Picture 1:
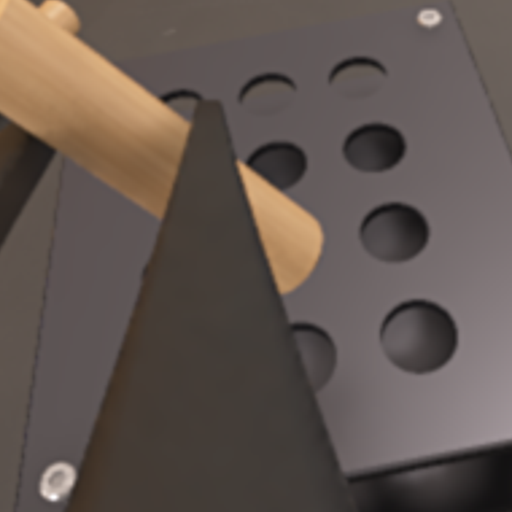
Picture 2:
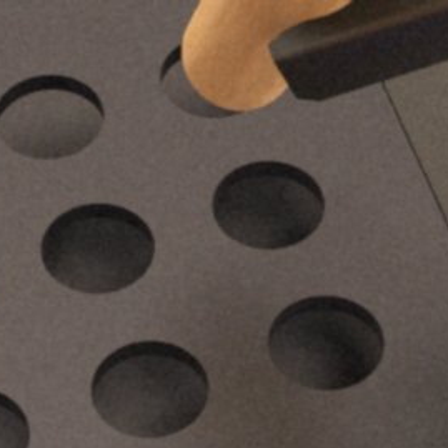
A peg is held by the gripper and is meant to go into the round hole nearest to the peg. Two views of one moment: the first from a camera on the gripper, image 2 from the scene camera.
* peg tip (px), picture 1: [289, 253]
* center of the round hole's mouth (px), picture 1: [297, 359]
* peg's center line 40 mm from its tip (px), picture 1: [45, 78]
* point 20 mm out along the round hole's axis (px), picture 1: [274, 269]
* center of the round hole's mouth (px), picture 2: [268, 204]
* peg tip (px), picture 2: [239, 52]
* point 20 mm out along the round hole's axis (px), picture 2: [271, 59]
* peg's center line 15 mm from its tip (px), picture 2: [264, 14]
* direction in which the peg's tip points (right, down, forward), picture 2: [-0.12, 0.04, 0.99]
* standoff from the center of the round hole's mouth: 19.6 mm
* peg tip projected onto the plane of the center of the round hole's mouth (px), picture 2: [239, 194]
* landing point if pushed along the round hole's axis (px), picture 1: [310, 340]
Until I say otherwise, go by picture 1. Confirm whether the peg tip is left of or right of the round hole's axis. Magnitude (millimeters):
right, 2.2 mm
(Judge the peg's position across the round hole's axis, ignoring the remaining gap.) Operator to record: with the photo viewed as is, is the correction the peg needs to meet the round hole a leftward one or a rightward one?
Leftward
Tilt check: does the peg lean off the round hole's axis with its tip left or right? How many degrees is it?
right, 30°
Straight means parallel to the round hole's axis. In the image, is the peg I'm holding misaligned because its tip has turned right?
Yes
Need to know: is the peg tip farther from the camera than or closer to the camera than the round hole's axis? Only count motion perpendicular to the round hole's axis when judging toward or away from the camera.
farther
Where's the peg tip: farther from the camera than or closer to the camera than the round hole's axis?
farther
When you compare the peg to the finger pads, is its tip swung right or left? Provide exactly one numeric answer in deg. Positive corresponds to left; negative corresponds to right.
-36
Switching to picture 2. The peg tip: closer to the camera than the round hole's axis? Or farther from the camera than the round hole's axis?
farther
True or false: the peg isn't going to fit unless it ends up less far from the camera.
True
